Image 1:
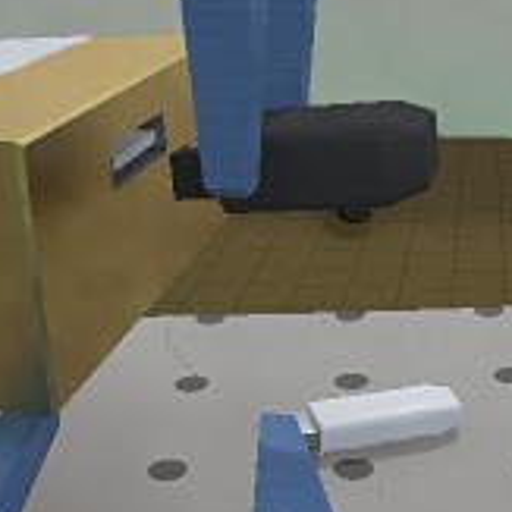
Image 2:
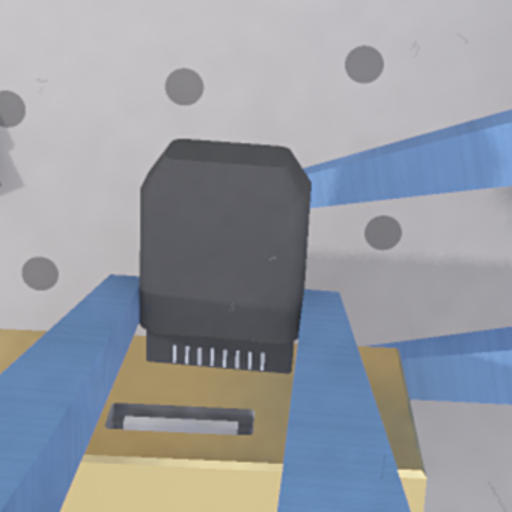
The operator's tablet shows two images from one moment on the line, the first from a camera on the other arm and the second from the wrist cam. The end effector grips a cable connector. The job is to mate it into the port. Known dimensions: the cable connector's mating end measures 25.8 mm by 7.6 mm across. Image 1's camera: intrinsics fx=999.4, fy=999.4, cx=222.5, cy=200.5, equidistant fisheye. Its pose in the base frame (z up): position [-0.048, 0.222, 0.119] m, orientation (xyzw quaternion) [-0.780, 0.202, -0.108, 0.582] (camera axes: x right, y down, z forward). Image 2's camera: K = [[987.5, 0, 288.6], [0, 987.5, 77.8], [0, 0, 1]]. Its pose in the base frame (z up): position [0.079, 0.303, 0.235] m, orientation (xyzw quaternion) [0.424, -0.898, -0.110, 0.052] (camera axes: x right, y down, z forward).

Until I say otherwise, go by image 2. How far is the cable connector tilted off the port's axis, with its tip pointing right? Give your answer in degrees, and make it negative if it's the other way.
0
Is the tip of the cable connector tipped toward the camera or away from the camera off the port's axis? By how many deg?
away, 4°
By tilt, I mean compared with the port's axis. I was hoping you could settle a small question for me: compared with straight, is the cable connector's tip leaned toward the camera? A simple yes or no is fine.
No
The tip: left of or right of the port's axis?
right
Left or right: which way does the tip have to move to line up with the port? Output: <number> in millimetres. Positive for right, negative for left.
-6.7
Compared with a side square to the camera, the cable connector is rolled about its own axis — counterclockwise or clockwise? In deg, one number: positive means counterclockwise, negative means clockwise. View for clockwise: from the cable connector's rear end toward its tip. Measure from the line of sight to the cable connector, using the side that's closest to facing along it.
-6
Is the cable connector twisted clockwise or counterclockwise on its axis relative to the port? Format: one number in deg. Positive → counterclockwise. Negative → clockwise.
-4
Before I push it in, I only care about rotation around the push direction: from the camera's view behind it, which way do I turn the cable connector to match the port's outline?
Counterclockwise
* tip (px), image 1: [197, 161]
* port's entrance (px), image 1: [140, 149]
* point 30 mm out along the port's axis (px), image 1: [305, 151]
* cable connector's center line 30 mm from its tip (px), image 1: [374, 151]
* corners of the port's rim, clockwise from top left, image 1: [109, 146], [163, 110], [166, 152], [114, 194]
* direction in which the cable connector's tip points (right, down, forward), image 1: [-0.95, 0.04, 0.31]
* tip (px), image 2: [220, 356]
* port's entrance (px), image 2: [181, 418]
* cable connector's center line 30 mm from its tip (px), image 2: [226, 203]
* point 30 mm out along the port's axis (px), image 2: [185, 266]
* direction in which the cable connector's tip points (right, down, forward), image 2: [-0.05, 0.95, 0.31]
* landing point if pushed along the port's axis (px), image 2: [218, 420]
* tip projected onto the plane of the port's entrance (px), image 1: [126, 160]
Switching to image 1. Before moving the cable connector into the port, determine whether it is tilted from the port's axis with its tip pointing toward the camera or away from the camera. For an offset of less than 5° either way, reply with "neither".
neither
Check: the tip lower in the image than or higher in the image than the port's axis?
lower
